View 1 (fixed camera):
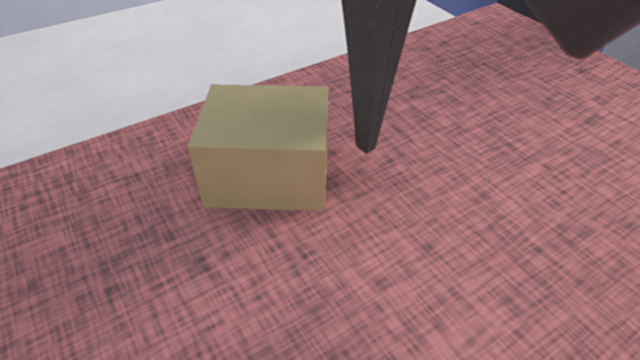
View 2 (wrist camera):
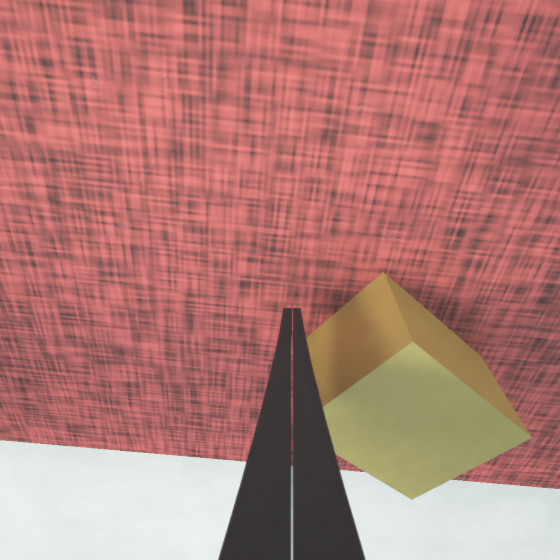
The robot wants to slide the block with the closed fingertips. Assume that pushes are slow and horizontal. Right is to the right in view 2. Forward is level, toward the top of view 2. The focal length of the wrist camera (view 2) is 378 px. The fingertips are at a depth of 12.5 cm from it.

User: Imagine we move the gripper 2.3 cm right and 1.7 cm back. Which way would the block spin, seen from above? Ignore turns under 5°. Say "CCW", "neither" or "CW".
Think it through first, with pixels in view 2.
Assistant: The push goes from (292, 316) to (355, 357).
In view 2, it goes mostly right.
The center of mass is at (397, 388). Projected to the push's height, it's at (395, 382).
The push's line passes through the center of mass.
Pushing right, through the center of mass, slides it with almost no turn.
Answer: neither

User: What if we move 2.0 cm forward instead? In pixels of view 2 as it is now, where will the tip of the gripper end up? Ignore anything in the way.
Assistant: (293, 262)

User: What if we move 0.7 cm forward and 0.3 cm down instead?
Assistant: (292, 293)
